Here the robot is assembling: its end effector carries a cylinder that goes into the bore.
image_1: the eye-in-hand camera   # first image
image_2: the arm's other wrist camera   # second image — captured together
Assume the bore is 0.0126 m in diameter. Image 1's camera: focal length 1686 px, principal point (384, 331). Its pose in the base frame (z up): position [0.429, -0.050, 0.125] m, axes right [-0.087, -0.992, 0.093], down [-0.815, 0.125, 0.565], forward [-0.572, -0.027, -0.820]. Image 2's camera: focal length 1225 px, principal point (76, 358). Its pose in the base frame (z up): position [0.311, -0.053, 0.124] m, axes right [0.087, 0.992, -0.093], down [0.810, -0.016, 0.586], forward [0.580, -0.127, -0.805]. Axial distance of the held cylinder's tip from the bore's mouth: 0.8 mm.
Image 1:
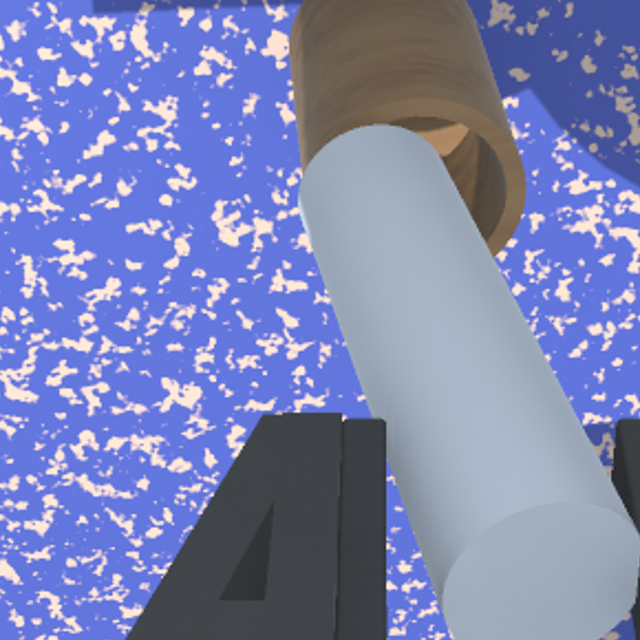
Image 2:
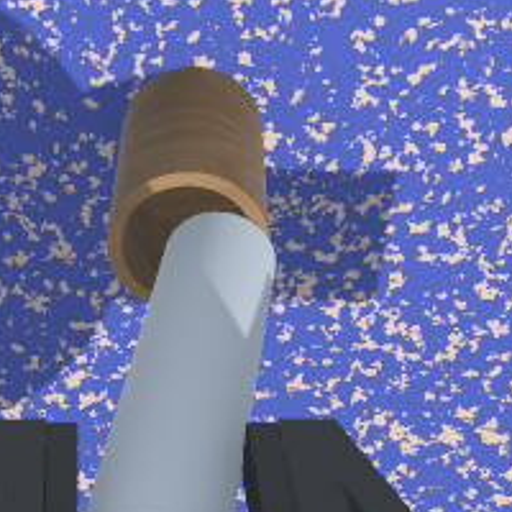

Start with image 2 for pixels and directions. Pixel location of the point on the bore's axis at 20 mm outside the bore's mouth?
(182, 372)

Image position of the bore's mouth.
(187, 245)

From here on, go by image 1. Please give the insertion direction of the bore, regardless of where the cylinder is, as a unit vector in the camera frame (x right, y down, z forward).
[-0.09, -0.57, 0.82]

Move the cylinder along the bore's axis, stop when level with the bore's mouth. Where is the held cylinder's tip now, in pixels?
(372, 188)

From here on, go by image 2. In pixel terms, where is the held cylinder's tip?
(219, 260)

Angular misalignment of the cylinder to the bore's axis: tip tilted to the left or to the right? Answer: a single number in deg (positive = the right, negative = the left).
7

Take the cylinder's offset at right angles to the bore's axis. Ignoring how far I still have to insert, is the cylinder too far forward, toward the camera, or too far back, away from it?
It's too far back.

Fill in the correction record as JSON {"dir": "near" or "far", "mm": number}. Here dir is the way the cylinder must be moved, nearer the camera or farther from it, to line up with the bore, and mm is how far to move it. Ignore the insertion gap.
{"dir": "near", "mm": 1.1}

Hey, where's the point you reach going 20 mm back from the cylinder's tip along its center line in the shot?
(189, 390)

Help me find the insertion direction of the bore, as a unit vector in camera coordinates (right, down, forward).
[0.09, -0.59, 0.80]

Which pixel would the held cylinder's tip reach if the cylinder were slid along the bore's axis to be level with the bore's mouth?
(219, 255)

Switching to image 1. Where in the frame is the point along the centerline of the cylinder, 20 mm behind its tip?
(444, 356)

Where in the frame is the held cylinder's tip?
(373, 193)

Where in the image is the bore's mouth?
(416, 198)
